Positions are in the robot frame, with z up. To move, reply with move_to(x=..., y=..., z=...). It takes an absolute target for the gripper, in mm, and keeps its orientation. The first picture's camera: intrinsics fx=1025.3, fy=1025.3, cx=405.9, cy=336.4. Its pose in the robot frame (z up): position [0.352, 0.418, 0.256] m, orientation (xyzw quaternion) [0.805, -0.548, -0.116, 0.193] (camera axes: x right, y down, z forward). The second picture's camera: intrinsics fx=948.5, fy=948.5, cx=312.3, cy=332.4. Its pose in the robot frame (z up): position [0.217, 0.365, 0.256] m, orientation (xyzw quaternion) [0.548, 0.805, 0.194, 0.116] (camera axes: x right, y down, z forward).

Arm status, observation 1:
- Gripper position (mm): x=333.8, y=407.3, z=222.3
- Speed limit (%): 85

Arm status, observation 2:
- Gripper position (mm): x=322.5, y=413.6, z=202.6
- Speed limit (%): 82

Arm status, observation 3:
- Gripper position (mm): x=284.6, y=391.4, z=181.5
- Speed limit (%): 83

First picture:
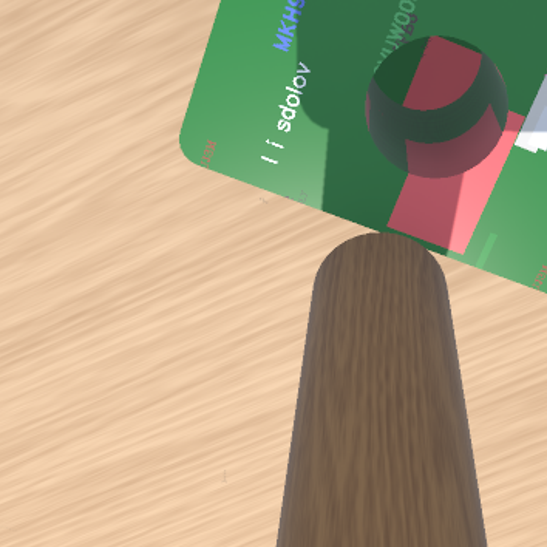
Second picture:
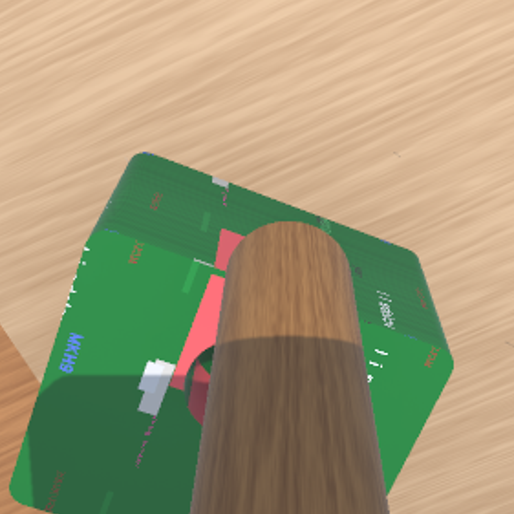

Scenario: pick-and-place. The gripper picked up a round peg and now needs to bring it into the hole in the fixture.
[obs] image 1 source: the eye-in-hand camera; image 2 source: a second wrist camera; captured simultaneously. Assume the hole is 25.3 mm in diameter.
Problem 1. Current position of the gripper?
x=284.6, y=391.4, z=181.5

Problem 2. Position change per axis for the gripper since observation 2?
x=-37.9, y=-22.2, z=-21.1
